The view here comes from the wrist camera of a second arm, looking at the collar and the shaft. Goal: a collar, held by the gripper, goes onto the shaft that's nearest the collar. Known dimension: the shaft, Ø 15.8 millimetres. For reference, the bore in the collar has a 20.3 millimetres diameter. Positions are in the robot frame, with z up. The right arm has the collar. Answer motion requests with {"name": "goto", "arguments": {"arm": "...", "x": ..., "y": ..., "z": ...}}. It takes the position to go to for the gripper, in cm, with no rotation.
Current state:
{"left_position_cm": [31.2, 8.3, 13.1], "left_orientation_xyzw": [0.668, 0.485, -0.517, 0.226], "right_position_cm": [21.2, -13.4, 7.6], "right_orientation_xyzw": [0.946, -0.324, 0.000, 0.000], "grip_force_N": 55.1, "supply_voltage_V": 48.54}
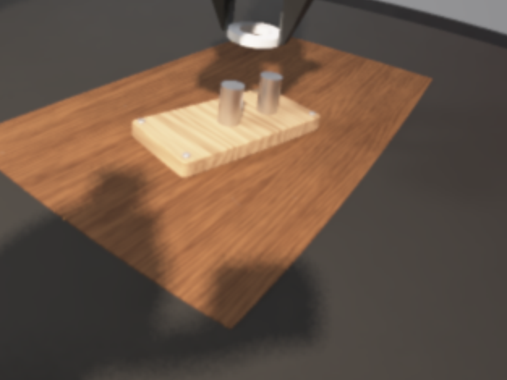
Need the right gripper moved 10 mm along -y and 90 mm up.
{"name": "goto", "arguments": {"arm": "right", "x": 21.2, "y": -14.4, "z": 16.6}}
